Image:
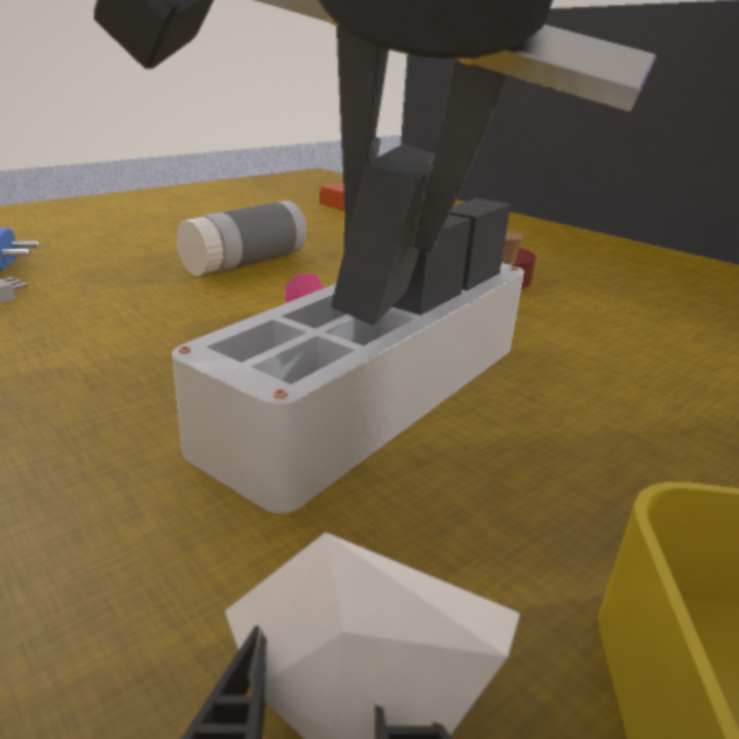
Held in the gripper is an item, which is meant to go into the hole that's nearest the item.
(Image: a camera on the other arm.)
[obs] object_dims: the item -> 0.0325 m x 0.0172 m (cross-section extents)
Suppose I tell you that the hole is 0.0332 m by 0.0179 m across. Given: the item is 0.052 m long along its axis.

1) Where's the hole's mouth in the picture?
[370, 325]

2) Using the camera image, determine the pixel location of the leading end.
[369, 299]

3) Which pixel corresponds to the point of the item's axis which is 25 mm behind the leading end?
[387, 237]

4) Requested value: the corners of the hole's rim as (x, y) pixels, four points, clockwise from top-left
[324, 332], [377, 307], [414, 318], [363, 346]

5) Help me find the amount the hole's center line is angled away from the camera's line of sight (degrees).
67

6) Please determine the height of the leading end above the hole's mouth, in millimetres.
10.7

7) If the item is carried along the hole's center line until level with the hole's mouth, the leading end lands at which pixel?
[368, 326]

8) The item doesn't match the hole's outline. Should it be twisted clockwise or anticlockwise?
clockwise

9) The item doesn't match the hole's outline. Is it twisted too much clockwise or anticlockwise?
anticlockwise

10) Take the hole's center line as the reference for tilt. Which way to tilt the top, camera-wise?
Away from the camera.

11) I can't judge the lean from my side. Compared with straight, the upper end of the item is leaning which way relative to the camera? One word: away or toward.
toward

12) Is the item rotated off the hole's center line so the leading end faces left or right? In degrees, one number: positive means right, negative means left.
-11

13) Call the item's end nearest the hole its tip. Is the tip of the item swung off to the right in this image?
No.

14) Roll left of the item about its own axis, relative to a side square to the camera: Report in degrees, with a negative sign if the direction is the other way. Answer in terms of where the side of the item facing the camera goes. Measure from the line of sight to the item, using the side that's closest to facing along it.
16
